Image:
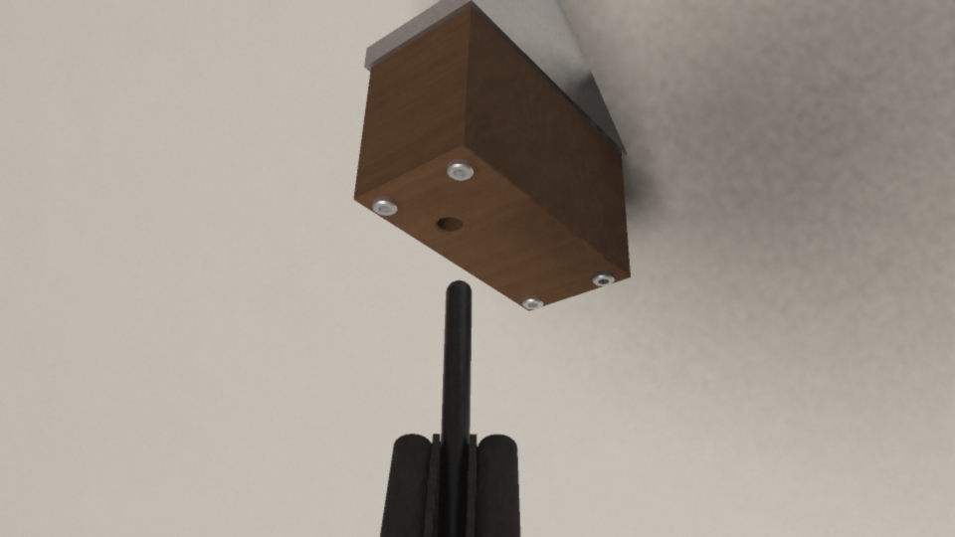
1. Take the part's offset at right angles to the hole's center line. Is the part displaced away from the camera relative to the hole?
No

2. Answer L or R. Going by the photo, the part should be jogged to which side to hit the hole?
L

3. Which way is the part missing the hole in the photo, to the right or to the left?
It's missing it to the right.
